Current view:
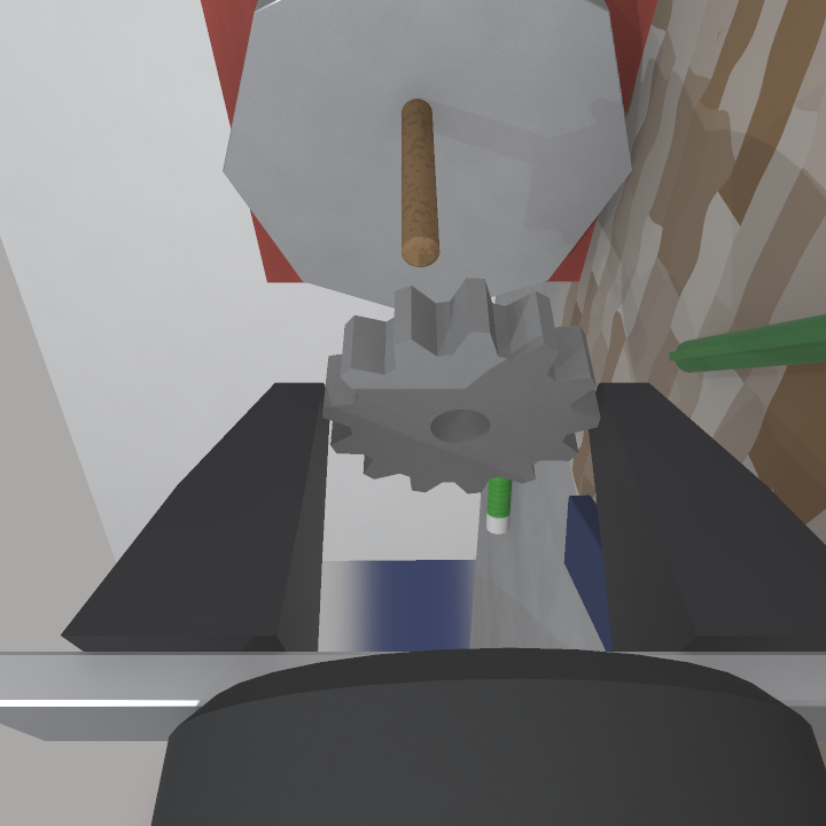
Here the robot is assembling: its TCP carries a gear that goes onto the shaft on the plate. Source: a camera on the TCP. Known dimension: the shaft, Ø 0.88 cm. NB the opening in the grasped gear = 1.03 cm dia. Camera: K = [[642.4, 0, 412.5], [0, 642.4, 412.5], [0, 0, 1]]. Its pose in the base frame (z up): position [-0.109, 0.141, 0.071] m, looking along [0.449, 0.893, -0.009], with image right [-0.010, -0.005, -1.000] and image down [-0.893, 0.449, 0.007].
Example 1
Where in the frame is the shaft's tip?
(420, 255)
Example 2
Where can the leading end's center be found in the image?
(457, 376)
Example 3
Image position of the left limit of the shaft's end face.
(406, 256)
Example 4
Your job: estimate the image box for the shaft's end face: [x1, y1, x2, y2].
[406, 244, 434, 266]
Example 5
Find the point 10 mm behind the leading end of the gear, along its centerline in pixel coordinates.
(460, 421)
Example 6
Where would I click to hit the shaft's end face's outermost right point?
(434, 254)
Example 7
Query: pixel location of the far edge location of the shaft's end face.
(421, 266)
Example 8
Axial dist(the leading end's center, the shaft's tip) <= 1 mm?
No
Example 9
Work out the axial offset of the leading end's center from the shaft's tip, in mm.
41
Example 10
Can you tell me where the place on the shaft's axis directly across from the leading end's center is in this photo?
(424, 399)
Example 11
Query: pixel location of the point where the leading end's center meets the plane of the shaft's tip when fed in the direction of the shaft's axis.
(447, 231)
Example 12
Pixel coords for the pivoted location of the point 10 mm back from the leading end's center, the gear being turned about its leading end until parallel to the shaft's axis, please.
(460, 421)
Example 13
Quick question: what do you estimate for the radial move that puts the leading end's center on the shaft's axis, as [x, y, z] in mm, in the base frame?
[-1.1, 6.6, 5.9]
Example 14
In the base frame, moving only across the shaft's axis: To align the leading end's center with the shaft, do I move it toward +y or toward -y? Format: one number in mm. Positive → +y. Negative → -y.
+7
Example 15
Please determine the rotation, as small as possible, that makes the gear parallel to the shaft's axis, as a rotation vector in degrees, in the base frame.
[0, -1, 0]
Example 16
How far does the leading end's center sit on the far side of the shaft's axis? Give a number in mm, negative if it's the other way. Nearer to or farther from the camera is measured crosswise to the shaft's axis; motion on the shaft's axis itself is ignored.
-6
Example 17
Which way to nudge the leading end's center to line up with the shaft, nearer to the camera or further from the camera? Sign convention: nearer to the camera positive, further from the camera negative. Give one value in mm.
-6
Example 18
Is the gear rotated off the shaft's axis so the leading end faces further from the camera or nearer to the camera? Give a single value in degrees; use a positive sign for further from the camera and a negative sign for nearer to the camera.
0
